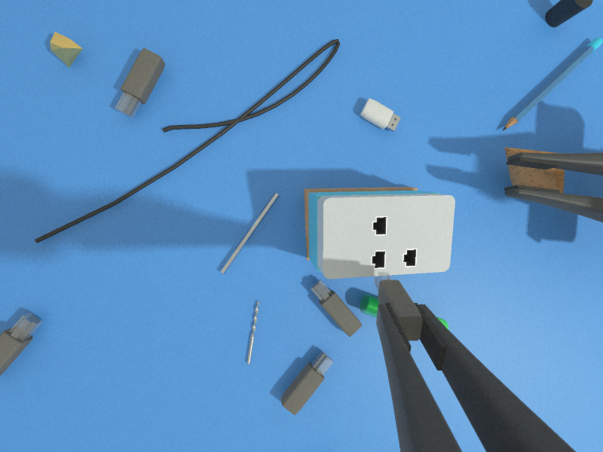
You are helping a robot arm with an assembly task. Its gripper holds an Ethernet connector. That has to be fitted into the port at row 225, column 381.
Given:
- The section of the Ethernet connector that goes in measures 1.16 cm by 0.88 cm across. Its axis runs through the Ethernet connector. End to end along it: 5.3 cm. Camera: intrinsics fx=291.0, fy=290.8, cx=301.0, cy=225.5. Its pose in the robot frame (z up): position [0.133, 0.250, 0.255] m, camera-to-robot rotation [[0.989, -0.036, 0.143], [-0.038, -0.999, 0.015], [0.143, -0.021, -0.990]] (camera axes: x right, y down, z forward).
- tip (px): (382, 279)
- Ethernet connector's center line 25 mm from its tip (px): (393, 299)
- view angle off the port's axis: 26°
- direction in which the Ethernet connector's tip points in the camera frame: [0.00, -0.31, 0.95]
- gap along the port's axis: 7.6 mm
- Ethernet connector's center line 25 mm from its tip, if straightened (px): (399, 293)
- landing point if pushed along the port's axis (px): (378, 275)

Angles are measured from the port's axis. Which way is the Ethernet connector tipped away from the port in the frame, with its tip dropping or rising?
rising

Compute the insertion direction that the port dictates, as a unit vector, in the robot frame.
[0.00, 0.19, -0.98]

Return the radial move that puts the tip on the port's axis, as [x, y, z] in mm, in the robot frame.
[0.9, 35.9, 7.0]

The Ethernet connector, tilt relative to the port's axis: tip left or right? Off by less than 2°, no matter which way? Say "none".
right

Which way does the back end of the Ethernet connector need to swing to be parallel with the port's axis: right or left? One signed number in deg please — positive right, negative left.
+8

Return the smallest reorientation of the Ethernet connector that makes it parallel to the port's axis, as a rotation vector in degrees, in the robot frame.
[-8, 8, 2]

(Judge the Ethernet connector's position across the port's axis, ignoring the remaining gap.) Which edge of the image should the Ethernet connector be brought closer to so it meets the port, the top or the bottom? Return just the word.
top

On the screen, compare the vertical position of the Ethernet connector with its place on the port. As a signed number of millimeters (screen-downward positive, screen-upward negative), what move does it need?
-36.5 mm
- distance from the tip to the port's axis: 36.5 mm
